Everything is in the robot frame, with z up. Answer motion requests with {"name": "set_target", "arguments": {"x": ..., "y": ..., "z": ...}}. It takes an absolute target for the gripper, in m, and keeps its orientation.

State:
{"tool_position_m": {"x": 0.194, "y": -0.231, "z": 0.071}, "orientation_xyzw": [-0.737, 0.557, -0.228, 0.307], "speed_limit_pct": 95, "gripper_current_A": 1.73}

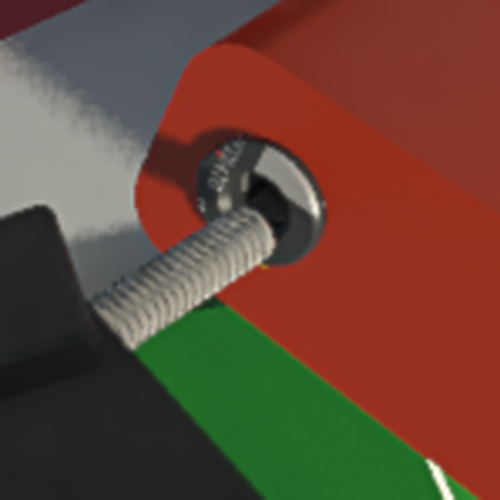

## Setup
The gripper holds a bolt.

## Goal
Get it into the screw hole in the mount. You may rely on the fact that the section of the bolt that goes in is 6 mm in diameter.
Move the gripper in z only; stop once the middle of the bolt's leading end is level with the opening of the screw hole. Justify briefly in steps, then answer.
Now at {"x": 0.194, "y": -0.231, "z": 0.071}
Move by {"x": 0.000, "y": 0.000, "z": -0.004}
x: 0.194 + 0.000 = 0.194
y: -0.231 + 0.000 = -0.231
z: 0.071 - 0.004 = 0.067
Answer: {"name": "set_target", "arguments": {"x": 0.194, "y": -0.231, "z": 0.067}}
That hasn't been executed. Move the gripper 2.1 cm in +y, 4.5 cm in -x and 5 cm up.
{"name": "set_target", "arguments": {"x": 0.149, "y": -0.210, "z": 0.121}}
